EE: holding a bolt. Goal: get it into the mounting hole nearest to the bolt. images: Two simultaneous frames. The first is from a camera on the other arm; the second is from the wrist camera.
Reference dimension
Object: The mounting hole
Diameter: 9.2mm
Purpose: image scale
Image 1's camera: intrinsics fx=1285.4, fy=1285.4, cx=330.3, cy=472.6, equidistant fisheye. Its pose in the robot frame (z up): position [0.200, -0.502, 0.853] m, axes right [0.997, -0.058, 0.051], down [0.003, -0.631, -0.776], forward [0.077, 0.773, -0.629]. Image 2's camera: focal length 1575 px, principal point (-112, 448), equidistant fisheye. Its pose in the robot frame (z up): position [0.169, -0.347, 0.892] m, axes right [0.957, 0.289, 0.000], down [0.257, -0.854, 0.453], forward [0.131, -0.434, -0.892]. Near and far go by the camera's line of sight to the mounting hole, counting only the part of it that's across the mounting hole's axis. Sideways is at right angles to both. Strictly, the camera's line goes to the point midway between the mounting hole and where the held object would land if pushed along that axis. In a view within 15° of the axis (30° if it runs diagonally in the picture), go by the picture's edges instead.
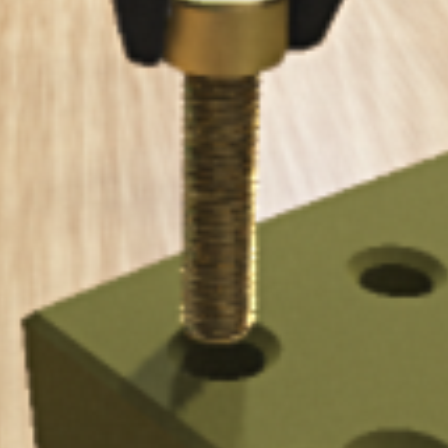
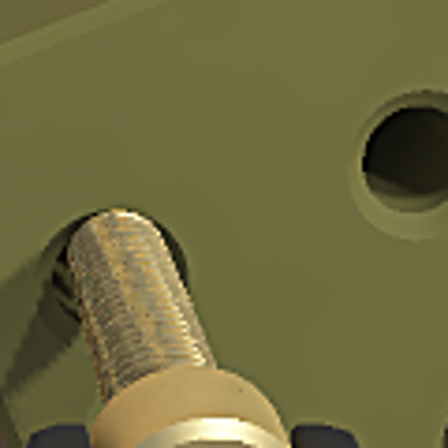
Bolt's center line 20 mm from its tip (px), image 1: (219, 164)
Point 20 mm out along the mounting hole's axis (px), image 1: (225, 183)
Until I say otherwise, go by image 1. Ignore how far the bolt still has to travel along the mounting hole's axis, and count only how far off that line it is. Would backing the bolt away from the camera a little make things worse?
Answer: Yes
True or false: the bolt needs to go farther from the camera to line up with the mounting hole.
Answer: False
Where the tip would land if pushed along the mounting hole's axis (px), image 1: (217, 334)
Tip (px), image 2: (115, 255)
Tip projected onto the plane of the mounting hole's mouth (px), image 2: (113, 250)
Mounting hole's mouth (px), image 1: (224, 348)
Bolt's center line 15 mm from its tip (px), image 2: (143, 335)
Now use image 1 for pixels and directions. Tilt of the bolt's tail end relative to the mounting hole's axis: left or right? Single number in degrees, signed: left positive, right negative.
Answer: -1
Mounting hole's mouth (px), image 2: (111, 284)
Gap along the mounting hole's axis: 0.0012 m
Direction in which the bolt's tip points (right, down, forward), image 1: [-0.06, 0.75, 0.65]
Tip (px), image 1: (217, 325)
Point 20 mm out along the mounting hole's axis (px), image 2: (149, 389)
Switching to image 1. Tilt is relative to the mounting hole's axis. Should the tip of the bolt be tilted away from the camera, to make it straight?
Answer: No
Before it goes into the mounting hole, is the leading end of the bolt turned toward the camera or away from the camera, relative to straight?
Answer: away
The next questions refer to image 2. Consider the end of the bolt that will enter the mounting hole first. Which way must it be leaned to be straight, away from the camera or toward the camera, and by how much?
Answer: Away from the camera, 2°
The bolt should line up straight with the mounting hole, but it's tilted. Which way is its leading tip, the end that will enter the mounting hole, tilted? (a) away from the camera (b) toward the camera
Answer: b
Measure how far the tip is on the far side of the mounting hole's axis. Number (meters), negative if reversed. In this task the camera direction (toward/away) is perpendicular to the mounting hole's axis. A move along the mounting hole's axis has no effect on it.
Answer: -0.0027
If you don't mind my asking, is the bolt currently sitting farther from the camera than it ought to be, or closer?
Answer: closer
